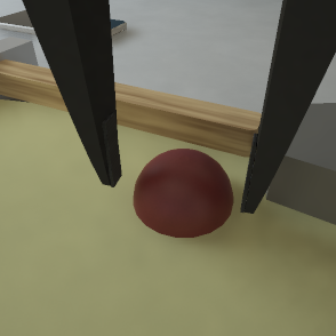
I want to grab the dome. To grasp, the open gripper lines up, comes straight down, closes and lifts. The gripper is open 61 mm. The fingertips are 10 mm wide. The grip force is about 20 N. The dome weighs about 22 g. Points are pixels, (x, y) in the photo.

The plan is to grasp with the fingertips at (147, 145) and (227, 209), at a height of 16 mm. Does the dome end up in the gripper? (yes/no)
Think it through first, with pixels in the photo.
Way in: clear.
The fingers overlap it by 10 mm from their tips.
They meet a corner or a slope.
That's too steep for friction to hold.
Answer: no
